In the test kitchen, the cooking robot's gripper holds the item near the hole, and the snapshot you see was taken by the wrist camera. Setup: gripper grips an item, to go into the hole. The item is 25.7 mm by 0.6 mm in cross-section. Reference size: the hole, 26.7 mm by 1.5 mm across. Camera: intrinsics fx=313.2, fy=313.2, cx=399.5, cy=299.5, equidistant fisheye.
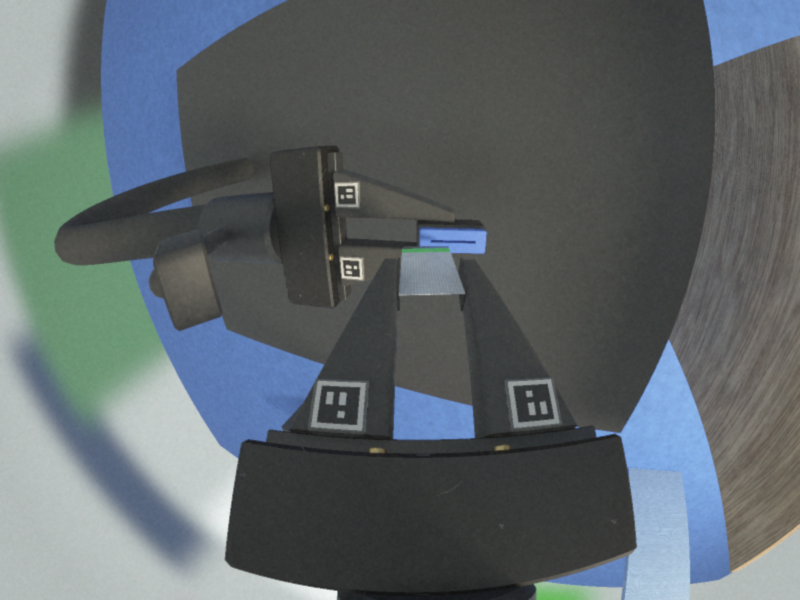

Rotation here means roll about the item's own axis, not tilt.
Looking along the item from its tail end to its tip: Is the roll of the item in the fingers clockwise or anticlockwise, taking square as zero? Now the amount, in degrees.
2° anticlockwise
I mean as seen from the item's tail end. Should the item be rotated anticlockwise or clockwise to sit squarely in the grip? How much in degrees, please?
2° clockwise
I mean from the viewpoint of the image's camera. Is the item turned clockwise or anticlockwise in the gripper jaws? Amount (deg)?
2° anticlockwise
